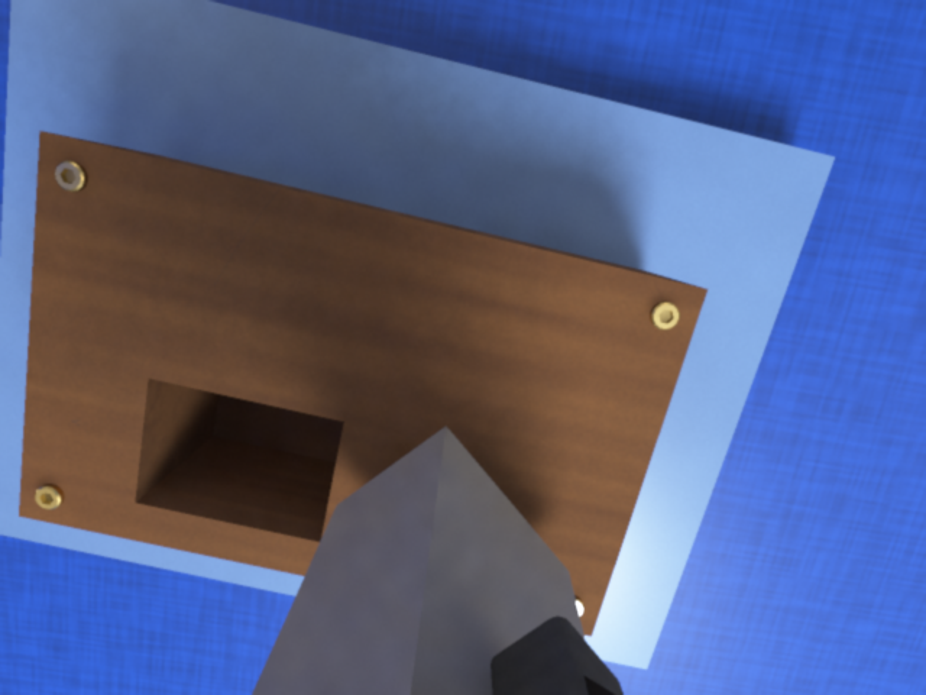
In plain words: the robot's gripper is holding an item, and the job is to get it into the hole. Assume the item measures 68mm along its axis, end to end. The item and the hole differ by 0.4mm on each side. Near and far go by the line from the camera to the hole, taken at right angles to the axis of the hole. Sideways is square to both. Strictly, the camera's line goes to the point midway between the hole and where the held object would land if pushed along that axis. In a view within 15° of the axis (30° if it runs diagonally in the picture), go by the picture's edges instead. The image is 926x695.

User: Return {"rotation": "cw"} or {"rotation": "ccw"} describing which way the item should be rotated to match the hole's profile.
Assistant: {"rotation": "ccw"}
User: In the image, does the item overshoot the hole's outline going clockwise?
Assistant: Yes.
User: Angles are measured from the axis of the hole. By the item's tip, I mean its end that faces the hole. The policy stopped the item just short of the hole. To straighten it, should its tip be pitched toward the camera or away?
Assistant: Its tip should be pitched away from the camera.
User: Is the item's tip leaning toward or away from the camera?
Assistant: It's leaning toward the camera.
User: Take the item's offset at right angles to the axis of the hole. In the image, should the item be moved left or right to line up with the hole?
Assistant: Left
